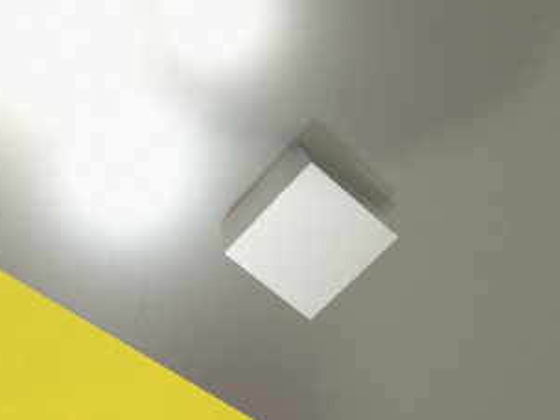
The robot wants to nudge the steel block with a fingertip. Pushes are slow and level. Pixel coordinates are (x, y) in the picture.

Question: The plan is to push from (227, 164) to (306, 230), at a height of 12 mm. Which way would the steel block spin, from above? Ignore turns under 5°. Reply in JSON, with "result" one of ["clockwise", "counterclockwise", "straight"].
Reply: {"result": "straight"}
